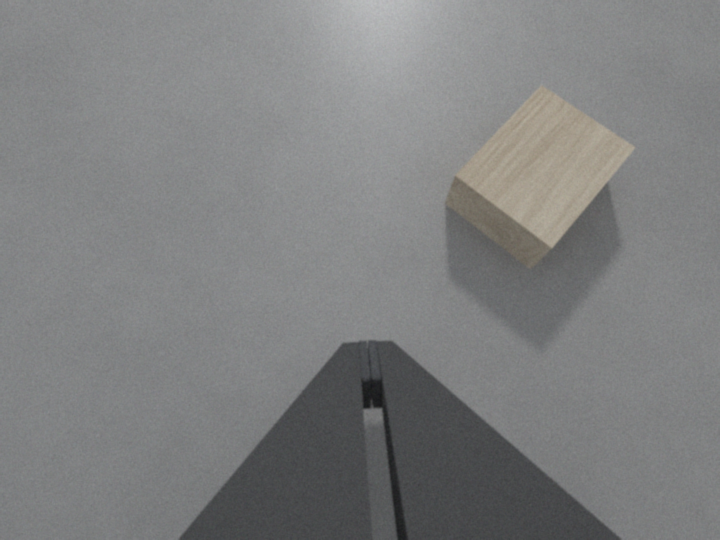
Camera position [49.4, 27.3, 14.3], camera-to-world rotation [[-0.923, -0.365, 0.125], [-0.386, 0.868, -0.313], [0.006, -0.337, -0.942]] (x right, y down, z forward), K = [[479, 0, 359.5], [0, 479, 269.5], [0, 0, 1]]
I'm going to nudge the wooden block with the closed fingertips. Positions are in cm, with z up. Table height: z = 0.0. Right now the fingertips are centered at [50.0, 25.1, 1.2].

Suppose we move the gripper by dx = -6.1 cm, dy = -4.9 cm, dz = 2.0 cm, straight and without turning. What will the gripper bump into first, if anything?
Nothing

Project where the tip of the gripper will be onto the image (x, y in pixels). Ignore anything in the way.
[668, 252]
